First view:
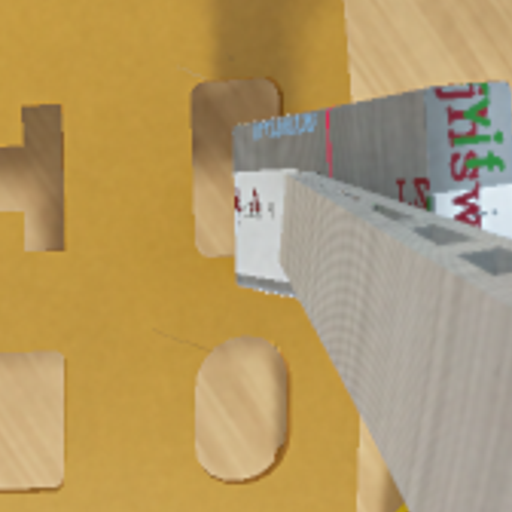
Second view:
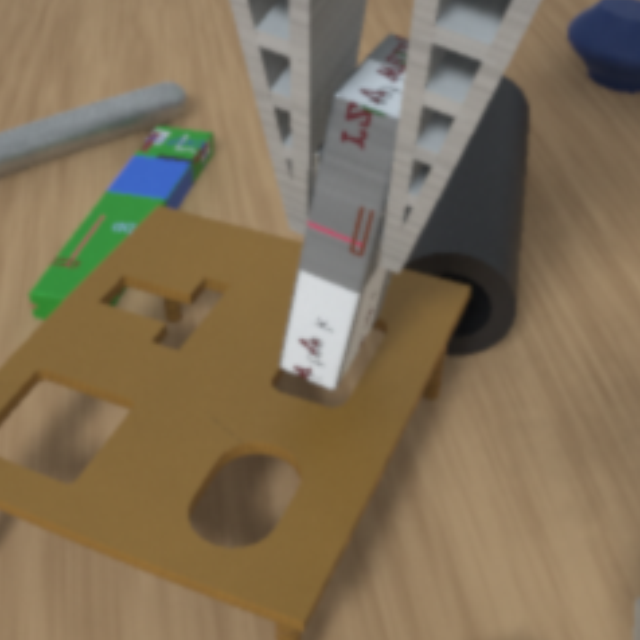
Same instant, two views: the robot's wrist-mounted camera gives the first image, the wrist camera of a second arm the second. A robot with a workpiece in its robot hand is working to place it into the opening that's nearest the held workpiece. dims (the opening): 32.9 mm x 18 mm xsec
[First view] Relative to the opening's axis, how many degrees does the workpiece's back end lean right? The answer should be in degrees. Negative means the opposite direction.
9
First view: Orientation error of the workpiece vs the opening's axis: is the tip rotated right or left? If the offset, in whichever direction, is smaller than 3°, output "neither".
Left
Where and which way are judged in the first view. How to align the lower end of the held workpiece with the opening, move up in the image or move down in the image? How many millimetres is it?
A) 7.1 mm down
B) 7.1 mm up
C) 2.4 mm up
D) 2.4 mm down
B
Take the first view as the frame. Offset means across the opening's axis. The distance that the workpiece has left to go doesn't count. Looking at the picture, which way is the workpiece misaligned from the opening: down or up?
Down
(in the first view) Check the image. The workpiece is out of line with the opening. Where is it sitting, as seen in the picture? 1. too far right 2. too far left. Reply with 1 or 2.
1
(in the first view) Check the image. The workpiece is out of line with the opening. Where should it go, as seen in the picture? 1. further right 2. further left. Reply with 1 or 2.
2
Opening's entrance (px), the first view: [240, 166]
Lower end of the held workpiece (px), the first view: [269, 203]
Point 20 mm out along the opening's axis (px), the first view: [264, 162]
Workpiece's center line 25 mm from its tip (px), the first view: [330, 203]
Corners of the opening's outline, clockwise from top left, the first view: [188, 80], [281, 74], [289, 252], [195, 259]
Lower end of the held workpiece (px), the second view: [331, 337]
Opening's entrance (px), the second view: [331, 353]
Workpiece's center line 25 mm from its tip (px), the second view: [353, 250]
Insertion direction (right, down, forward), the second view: [-0.04, 0.75, 0.66]
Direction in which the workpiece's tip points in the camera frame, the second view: [-0.18, 0.68, 0.70]
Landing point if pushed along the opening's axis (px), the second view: [330, 375]
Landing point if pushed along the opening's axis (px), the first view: [254, 204]
